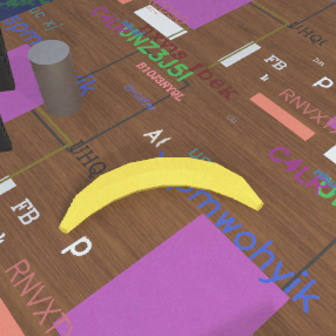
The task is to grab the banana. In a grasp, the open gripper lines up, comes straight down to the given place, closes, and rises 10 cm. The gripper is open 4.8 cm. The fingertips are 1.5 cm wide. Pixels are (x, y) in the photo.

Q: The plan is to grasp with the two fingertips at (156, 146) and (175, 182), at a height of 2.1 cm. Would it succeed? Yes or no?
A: No
